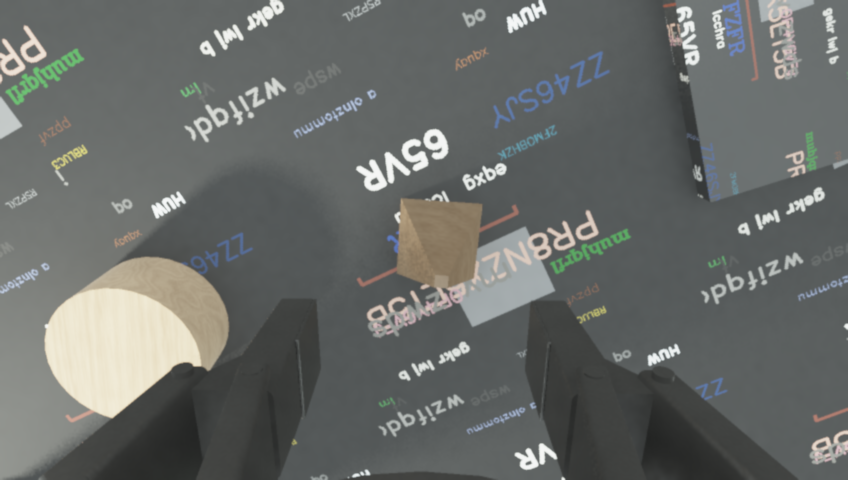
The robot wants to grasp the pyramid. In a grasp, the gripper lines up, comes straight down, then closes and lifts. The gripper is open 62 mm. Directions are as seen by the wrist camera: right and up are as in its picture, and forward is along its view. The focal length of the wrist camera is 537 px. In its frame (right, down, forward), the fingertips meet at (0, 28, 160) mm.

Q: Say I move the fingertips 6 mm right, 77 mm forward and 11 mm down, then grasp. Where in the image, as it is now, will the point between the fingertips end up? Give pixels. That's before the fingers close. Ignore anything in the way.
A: (438, 328)

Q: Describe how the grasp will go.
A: The fingers miss it, and close on air.

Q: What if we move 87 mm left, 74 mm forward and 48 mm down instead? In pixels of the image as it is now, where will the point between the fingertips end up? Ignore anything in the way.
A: (222, 416)

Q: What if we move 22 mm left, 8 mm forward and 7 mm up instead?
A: (353, 309)
